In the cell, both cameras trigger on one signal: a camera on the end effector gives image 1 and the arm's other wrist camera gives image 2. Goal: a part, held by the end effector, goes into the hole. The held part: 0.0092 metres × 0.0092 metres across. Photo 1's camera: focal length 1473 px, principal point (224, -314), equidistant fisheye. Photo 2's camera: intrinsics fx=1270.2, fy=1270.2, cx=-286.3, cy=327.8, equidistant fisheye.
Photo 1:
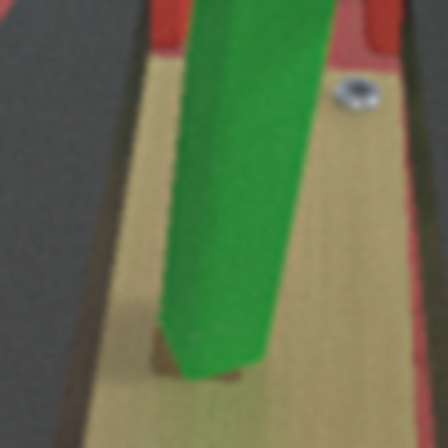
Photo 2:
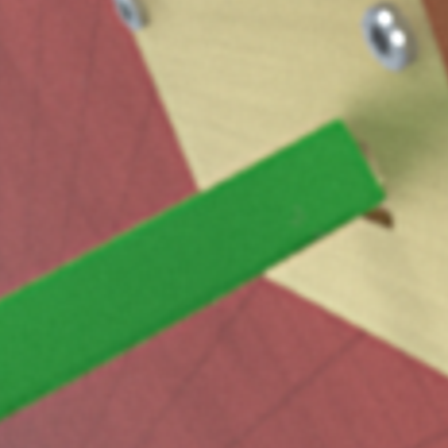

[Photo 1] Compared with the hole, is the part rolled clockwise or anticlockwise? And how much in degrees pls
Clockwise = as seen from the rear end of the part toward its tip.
26.2° anticlockwise
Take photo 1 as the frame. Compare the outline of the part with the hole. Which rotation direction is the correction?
Clockwise
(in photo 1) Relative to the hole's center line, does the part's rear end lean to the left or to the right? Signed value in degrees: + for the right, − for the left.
2.4
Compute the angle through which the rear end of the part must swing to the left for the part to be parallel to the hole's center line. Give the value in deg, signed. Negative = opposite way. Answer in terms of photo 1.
2.4
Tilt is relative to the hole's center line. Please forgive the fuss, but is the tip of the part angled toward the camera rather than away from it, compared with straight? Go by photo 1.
No
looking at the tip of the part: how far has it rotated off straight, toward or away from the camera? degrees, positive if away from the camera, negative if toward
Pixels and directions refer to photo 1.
+6.8°
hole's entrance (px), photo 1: (198, 344)
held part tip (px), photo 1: (211, 337)
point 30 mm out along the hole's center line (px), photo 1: (211, 137)
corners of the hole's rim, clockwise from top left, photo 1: (157, 307), (246, 315), (241, 383), (148, 375)
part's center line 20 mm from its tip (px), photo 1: (228, 224)
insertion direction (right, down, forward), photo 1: [-0.05, 0.90, 0.42]
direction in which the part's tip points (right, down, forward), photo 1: [-0.09, 0.85, 0.53]
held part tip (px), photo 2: (344, 170)
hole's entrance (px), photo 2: (358, 180)
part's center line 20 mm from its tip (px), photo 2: (184, 261)
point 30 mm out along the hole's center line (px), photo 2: (99, 324)
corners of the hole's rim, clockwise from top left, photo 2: (319, 130), (368, 143), (397, 232), (348, 213)
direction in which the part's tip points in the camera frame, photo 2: [0.89, -0.45, 0.05]
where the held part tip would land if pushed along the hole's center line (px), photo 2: (350, 167)
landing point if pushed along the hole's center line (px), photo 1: (211, 341)
